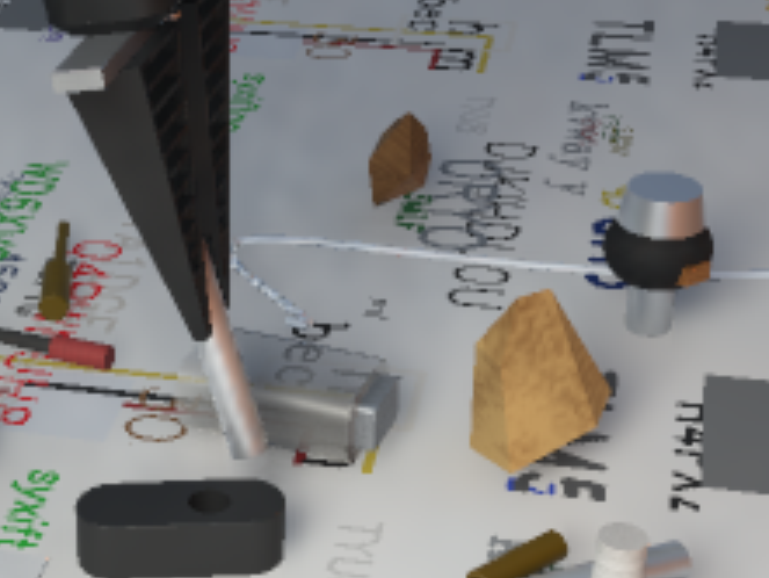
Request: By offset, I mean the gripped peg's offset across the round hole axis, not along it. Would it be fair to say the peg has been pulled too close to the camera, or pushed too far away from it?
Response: pushed
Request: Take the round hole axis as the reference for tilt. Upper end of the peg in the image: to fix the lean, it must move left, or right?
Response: right
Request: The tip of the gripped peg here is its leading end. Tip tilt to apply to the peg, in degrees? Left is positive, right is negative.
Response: +17°
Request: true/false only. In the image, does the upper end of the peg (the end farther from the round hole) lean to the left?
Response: true
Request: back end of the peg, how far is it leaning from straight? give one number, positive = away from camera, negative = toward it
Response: +11°
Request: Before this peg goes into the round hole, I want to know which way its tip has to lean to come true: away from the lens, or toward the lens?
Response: Away from the lens
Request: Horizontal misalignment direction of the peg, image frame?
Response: right
